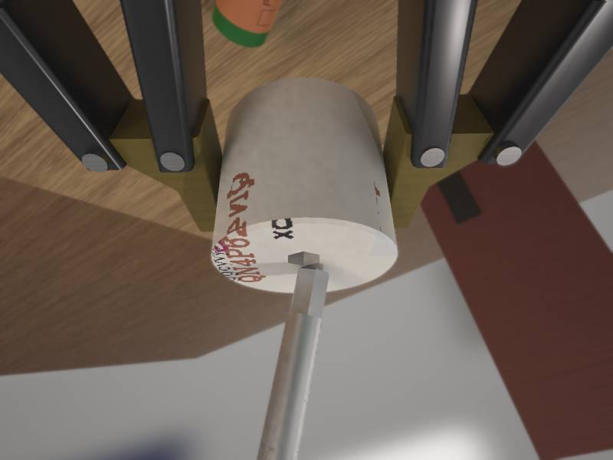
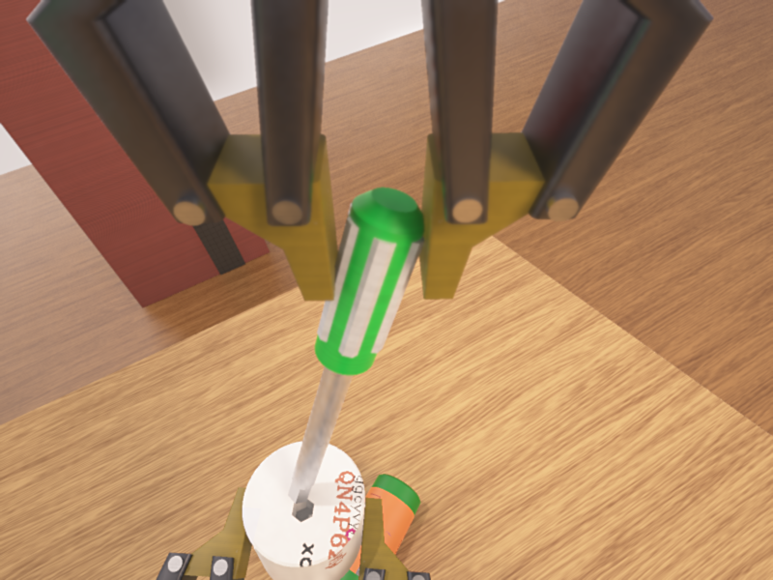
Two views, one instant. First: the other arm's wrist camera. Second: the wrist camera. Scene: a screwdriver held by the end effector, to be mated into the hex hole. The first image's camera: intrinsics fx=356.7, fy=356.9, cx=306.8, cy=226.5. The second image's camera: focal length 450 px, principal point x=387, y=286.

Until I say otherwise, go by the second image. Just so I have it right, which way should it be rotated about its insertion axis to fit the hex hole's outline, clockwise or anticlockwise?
Anticlockwise

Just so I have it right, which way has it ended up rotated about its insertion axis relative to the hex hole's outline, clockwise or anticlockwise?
Clockwise

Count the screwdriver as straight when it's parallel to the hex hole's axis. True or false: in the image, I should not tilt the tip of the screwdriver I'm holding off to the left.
True

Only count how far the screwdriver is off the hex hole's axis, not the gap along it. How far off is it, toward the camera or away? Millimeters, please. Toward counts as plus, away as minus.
-5.0 mm

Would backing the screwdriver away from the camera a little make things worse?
Yes

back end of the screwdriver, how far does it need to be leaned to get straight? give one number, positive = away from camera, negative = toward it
-3°
